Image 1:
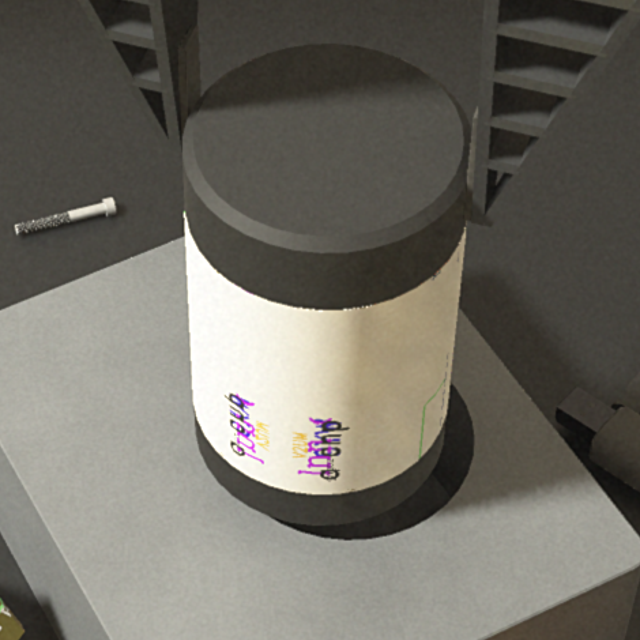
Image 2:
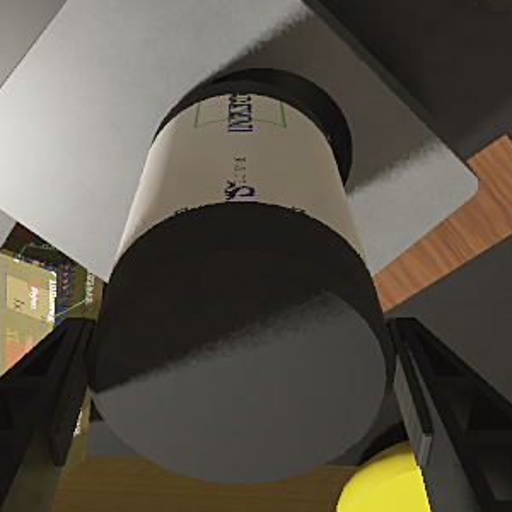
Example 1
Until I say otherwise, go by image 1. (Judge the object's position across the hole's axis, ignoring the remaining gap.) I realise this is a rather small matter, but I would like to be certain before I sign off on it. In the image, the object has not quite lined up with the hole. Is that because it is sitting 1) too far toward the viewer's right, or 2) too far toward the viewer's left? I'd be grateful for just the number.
2
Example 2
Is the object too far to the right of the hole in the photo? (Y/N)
N
